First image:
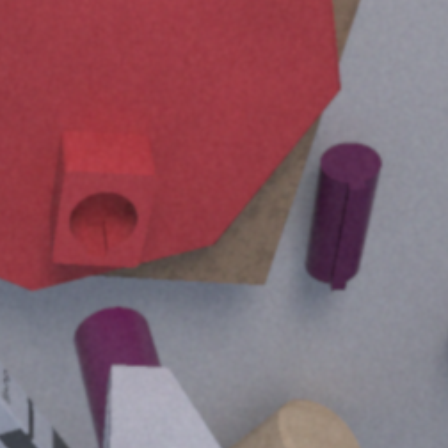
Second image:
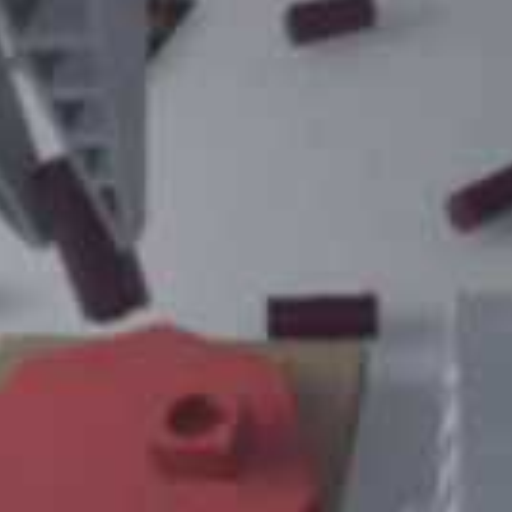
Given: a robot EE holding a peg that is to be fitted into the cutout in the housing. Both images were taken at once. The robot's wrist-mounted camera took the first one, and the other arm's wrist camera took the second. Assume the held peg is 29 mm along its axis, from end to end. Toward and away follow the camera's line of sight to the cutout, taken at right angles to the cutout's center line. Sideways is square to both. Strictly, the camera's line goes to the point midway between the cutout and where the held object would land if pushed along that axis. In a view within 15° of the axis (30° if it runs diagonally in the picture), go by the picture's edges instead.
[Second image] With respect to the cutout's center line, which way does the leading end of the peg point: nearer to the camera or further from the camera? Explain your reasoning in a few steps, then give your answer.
Leading end at (110, 303)
20 mm back along its center line: (79, 216)
If it were straight, that would be at (74, 223)
The difference has a component of 6.0 px further from the camera
At about 3.58 px/mm, that's 6.0 / 3.58 = 1.7 mm
Its back end leans asin(1.7 / 20) = 5° that way, so its leading end points nearer to the camera
Final answer: Nearer
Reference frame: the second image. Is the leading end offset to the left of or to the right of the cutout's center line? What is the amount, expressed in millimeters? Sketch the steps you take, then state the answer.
Leading end at (110, 303), cutout at (192, 416)
Gap along the axis ≈ 38.0 mm
Pushed straight in, it lands at (164, 424)
Its miss has a component of 29.3 px to the left
Scale that way ≈ 4.63 px/mm
Offset = 29.3 / 4.63 = 6.3 mm
Final answer: Left, 6.3 mm
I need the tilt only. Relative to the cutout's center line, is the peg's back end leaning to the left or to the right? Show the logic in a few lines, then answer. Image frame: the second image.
Leading end at (110, 303)
20 mm back along its center line: (79, 216)
If it were straight, that would be at (74, 223)
The difference has a component of 6.8 px to the right
At about 5.76 px/mm, that's 6.8 / 5.76 = 1.2 mm
Its back end leans asin(1.2 / 20) = 3° that way, so its leading end points to the left
Final answer: Right
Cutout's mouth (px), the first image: (103, 220)
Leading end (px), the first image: (111, 335)
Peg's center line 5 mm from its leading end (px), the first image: (117, 358)
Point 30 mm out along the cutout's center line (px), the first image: (117, 330)
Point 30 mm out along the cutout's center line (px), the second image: (154, 322)
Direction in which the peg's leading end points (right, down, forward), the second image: [0.15, 0.67, 0.73]
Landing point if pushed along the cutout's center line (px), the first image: (93, 192)
